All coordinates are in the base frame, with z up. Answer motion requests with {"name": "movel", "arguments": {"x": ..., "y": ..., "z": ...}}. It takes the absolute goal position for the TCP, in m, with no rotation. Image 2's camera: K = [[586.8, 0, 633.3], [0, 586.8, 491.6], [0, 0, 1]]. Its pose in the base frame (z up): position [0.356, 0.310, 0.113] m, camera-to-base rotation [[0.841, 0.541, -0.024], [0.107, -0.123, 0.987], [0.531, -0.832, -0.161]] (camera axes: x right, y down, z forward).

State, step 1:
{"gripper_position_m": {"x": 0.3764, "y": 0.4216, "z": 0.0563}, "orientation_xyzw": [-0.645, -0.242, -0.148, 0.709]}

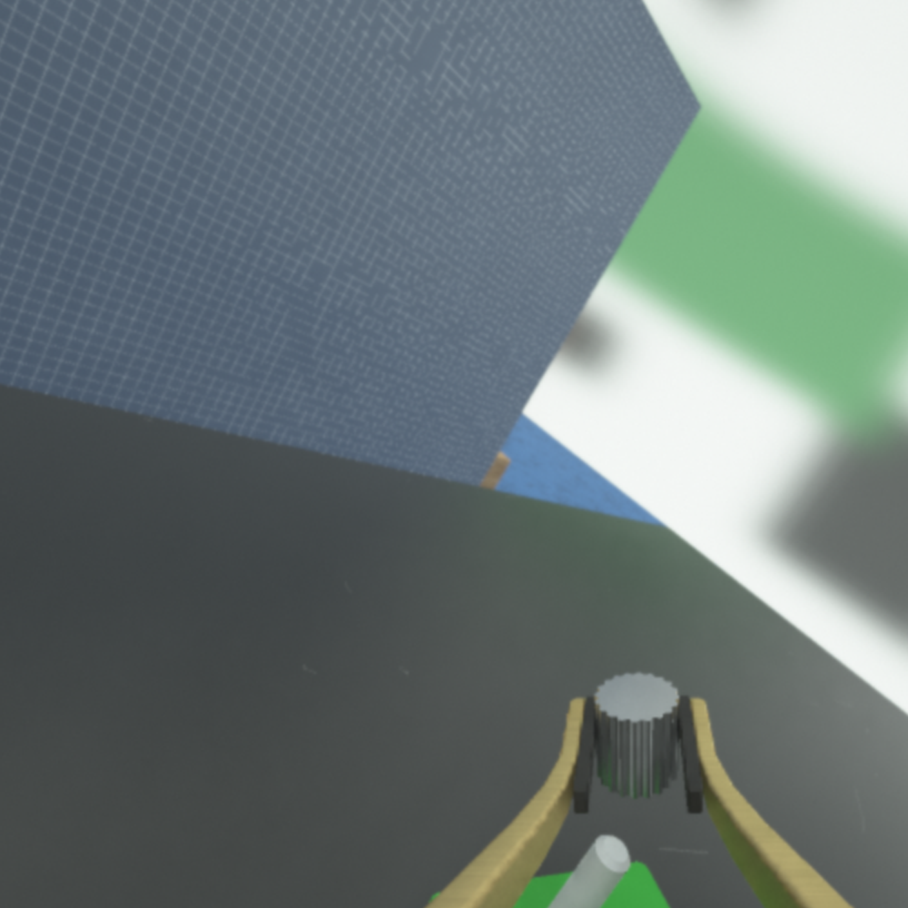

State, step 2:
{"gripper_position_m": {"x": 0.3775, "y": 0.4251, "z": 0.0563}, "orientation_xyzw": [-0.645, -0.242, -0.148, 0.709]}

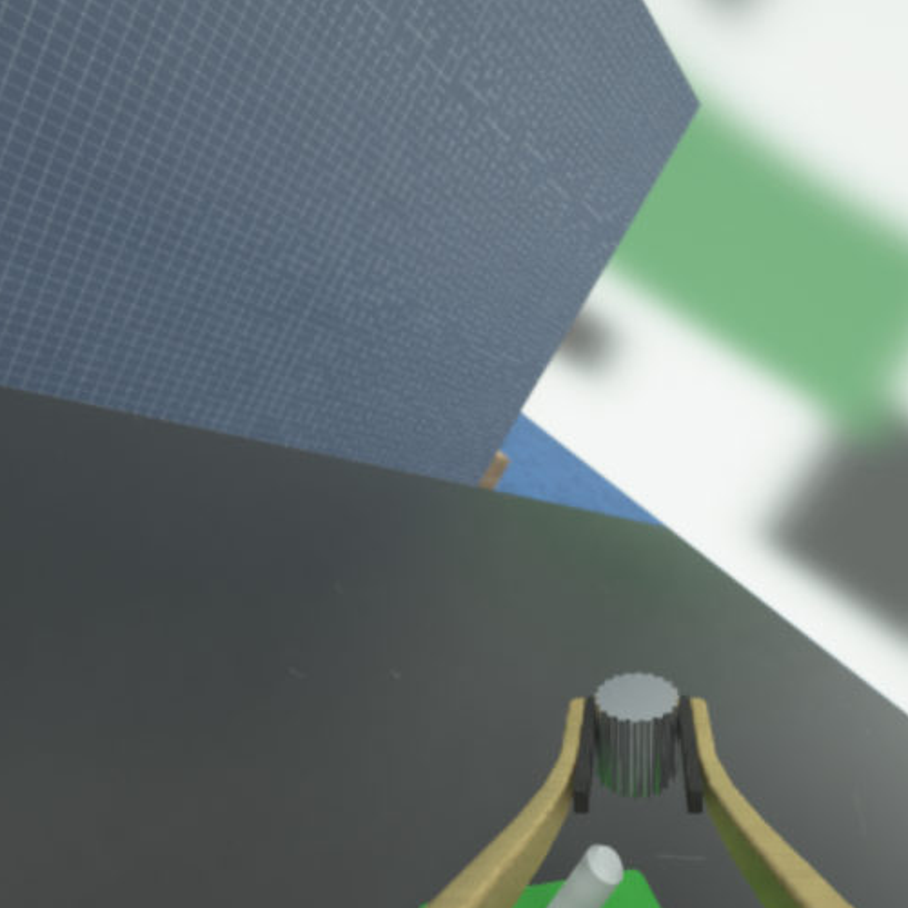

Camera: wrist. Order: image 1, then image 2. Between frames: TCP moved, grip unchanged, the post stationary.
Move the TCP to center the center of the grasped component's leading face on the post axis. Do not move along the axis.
{"name": "movel", "arguments": {"x": 0.3807, "y": 0.4159, "z": 0.0563}}
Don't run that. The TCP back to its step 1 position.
{"name": "movel", "arguments": {"x": 0.3764, "y": 0.4216, "z": 0.0563}}
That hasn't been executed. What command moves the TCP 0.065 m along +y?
{"name": "movel", "arguments": {"x": 0.3775, "y": 0.4901, "z": 0.0563}}
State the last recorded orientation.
[-0.645, -0.242, -0.148, 0.709]
